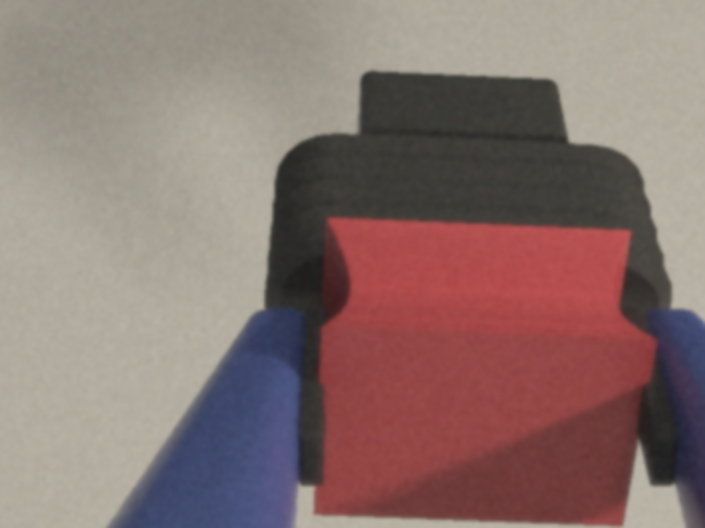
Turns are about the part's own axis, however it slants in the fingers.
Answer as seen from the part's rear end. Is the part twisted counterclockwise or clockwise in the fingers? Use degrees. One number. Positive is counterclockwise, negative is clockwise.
-3
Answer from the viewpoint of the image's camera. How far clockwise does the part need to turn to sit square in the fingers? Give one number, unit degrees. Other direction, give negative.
-3
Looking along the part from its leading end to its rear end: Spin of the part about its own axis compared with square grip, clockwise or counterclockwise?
counterclockwise
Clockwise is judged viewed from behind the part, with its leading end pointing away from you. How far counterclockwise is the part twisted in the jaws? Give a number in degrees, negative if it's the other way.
-3
